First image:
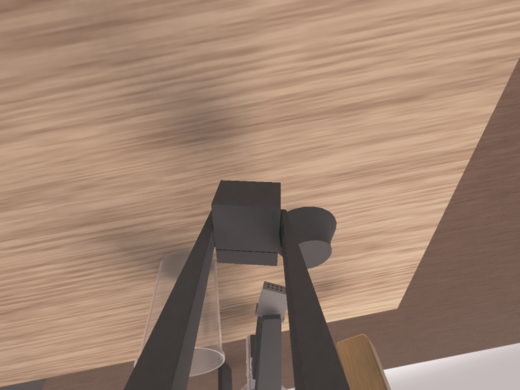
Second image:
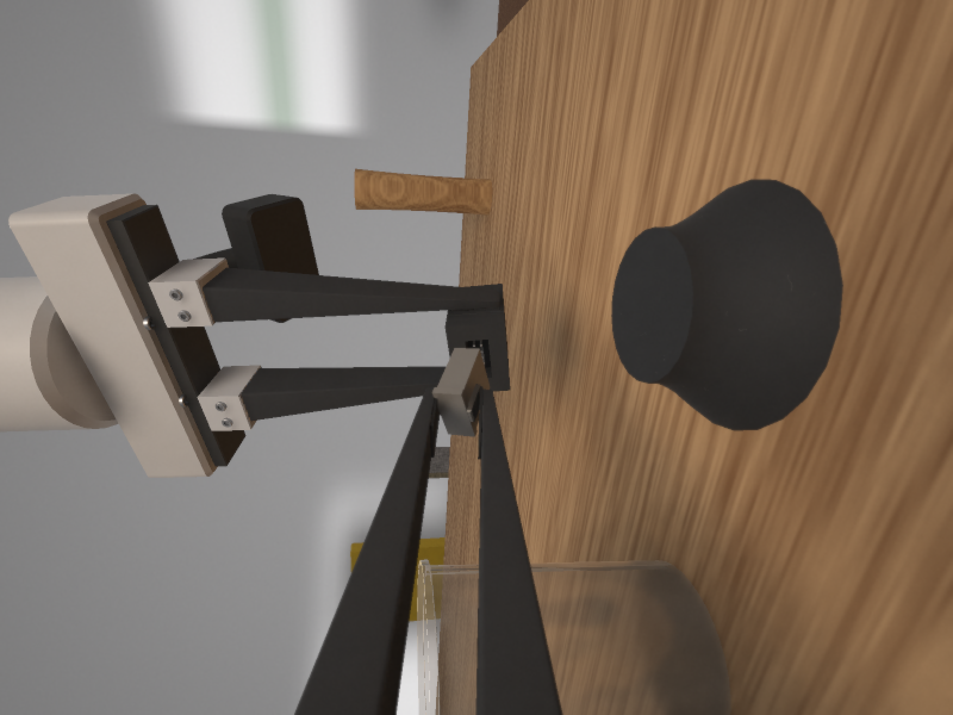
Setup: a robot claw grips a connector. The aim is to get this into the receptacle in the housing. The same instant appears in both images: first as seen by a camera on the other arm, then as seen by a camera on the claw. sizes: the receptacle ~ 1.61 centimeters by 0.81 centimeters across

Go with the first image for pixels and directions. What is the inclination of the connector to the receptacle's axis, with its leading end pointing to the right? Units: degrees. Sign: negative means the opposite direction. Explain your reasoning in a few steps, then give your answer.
Leading end at [277, 288]
10 mm back along its center line: [272, 302]
If it were straight, that would be at [276, 299]
The difference has a component of 3.6 px to the left
At about 1.73 px/mm, that's 3.6 / 1.73 = 2.1 mm
Its rear end leans asin(2.1 / 10) = 12° that way, so its leading end points to the right
Answer: 12

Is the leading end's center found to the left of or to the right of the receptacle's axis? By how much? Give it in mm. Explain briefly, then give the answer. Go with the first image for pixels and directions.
Leading end at [277, 288], receptacle at [249, 249]
Gap along the axis ≈ 28.8 mm
Pushed straight in, it lands at [279, 250]
Its miss has a component of 30.6 px to the right
Scale that way ≈ 1.98 px/mm
Offset = 30.6 / 1.98 = 15.5 mm
Answer: right, 15.5 mm

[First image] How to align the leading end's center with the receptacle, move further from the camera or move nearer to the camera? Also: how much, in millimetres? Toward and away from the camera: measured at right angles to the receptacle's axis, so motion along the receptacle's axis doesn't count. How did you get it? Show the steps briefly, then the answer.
The first image: leading end at [277, 288], receptacle at [249, 249]
The second image: leading end at [473, 367], receptacle at [478, 360]
Let g be the gap along the axis, d the offset away from the first image's camera, and s the offset to the right in the first image
s ≈ 15.5 mm
In the first image it looks 21.7 mm out along the axis: 0.73 g - 0.69 d + 0.05 s = 21.7
In the second image it looks -1.6 mm across the axis (right is positive): 0.99 d - 0.1 s = -1.6
Solving: g = 28.6 mm, d = -0.1 mm
Answer: further, 0.1 mm

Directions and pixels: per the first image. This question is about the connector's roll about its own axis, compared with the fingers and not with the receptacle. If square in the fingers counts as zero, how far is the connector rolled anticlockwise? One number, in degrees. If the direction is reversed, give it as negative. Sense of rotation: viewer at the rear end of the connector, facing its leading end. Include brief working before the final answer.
Across its leading end, its midline runs from [263, 284] to [290, 291]
Square in the fingers, that would run from [263, 286] to [290, 289]
So it's rolled about 14° anticlockwise
Answer: 14

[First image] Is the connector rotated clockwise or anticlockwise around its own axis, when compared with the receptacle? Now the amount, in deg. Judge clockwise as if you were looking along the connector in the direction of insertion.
anticlockwise, 4 deg

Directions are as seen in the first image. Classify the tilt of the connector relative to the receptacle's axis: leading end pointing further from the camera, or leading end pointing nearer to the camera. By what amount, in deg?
further, 16 deg
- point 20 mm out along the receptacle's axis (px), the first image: [249, 276]
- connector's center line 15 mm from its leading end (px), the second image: [457, 406]
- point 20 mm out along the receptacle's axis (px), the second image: [477, 392]
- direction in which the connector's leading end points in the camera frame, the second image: [0.27, -0.69, 0.68]
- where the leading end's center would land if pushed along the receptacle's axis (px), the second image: [475, 321]

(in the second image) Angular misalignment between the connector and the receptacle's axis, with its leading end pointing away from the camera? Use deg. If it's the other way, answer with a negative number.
-14
